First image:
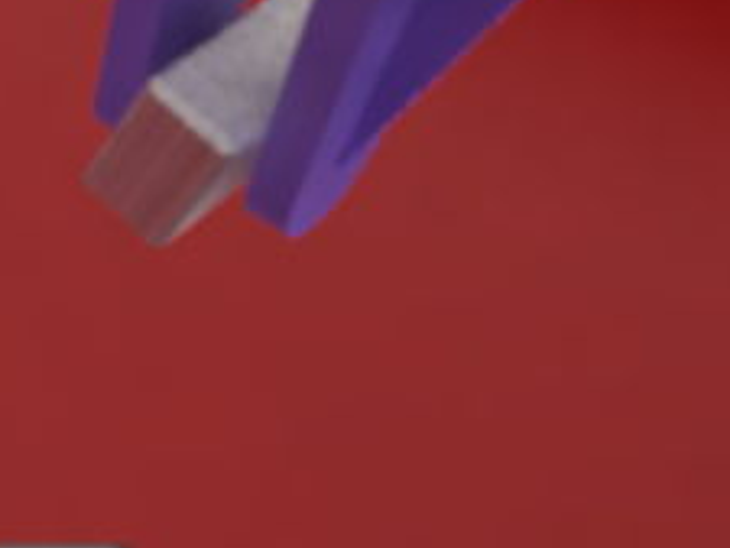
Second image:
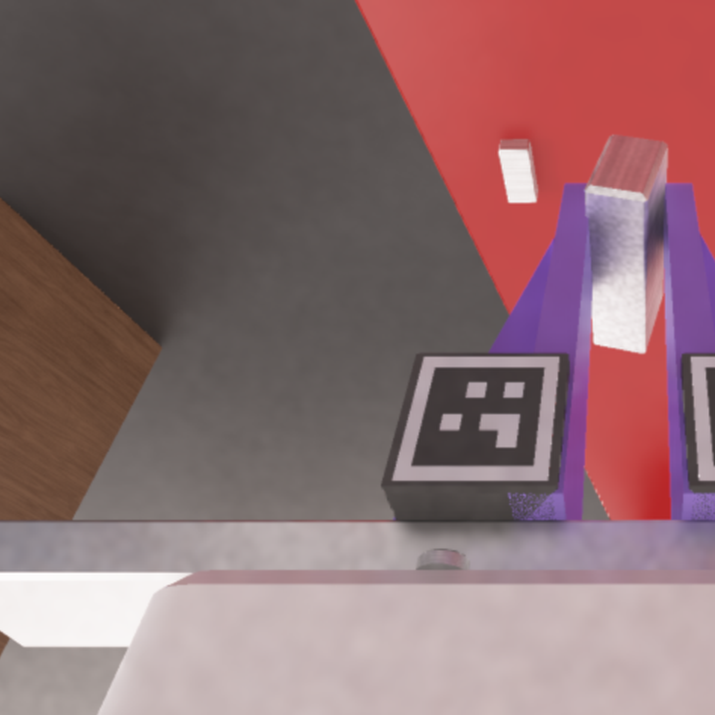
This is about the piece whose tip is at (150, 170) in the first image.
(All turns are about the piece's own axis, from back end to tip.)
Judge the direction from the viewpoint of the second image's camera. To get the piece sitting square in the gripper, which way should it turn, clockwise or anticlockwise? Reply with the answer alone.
anticlockwise
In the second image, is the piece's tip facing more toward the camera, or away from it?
toward
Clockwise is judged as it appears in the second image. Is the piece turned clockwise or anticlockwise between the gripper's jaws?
clockwise
